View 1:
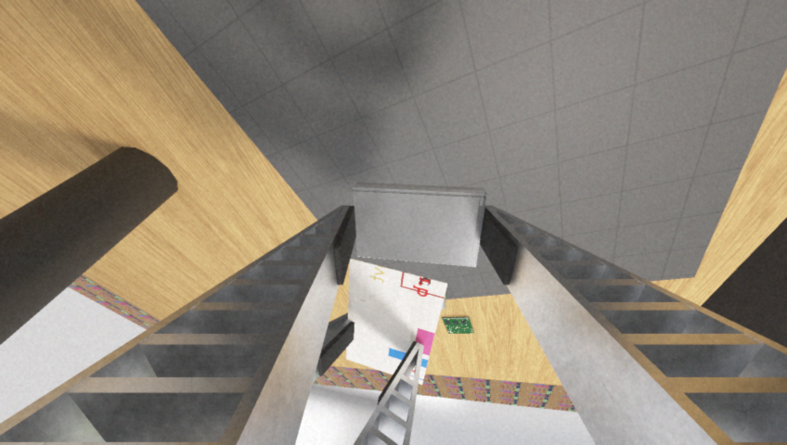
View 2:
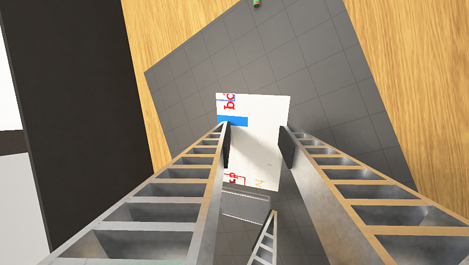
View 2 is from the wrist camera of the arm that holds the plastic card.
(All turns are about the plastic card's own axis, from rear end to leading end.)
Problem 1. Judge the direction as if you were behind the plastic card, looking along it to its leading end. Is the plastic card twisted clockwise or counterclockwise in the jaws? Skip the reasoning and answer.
clockwise

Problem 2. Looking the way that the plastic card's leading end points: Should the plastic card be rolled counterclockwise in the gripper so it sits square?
yes

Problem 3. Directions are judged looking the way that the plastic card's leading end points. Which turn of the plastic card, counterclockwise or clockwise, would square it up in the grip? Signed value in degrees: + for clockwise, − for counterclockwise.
-14

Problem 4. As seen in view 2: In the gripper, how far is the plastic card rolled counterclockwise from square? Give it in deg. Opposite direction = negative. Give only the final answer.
-14
